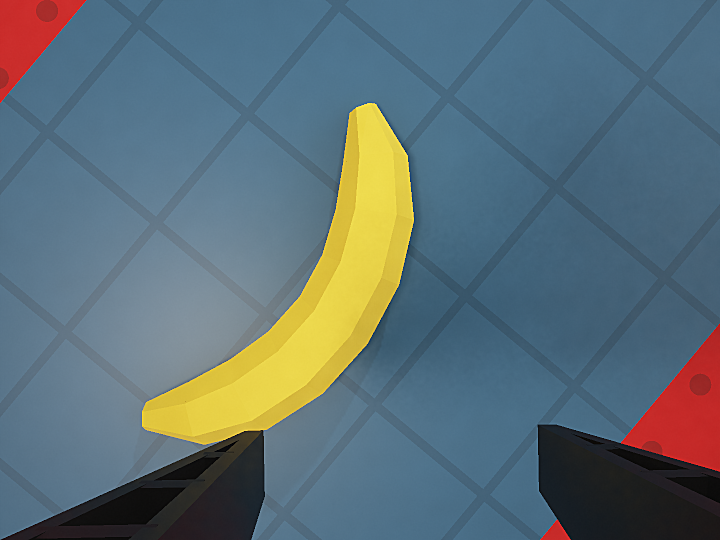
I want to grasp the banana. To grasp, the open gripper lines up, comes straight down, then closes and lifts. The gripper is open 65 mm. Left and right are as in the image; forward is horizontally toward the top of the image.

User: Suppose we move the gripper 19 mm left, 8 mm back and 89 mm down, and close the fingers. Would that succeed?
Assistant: No.

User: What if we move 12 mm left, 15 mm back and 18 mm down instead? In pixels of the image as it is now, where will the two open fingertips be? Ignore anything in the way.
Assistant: (227, 497) and (471, 492)

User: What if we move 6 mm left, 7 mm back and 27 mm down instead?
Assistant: (257, 457) and (487, 453)

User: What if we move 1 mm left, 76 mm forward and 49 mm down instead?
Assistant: (285, 175) and (489, 171)

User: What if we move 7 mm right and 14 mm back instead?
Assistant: (295, 520) and (569, 514)

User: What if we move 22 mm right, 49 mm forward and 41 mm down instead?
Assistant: (355, 259) and (568, 255)

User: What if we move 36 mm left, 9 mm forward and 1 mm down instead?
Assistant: (113, 426) and (387, 420)

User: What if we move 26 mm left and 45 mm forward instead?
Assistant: (153, 271) and (427, 266)
